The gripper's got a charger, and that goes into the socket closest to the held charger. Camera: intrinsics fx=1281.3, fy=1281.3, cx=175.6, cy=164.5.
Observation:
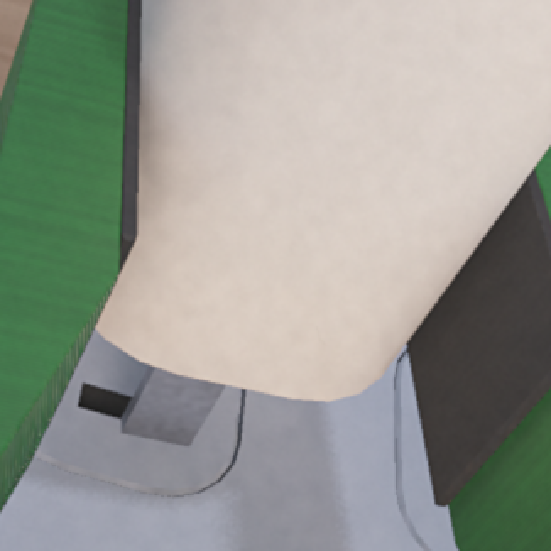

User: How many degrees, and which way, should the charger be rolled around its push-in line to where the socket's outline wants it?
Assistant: 7.1° clockwise.
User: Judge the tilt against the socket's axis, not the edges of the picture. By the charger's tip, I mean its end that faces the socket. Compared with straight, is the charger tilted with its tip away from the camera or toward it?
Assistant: It's tilted with its tip toward the camera.
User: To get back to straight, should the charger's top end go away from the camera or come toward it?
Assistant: Toward
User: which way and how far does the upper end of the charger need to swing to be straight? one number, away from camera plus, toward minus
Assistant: -2.0°
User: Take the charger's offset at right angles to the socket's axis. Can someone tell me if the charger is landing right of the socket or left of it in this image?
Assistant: It's landing right of it.
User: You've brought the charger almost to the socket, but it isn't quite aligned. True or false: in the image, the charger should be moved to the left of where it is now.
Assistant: True
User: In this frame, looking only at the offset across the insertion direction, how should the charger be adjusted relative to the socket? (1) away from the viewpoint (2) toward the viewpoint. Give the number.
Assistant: 1
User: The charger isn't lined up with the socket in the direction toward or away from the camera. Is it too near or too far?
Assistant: Too near
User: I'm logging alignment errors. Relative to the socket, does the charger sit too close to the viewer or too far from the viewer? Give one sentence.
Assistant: It sits too close to the viewer.
